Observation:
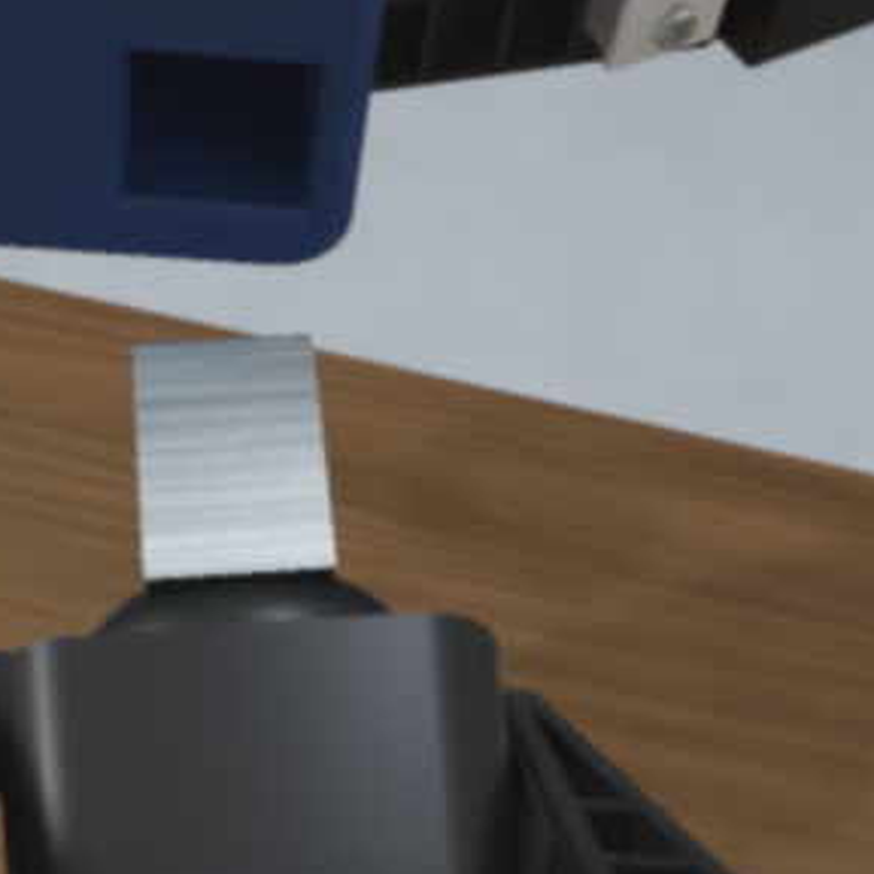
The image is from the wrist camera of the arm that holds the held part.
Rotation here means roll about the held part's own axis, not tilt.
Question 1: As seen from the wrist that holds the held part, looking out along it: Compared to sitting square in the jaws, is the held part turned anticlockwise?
yes
